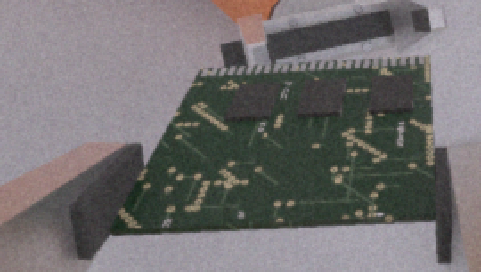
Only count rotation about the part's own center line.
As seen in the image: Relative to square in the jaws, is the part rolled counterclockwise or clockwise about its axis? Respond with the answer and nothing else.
counterclockwise

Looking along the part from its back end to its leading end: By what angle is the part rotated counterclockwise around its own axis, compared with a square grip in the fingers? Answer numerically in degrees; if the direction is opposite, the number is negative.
4
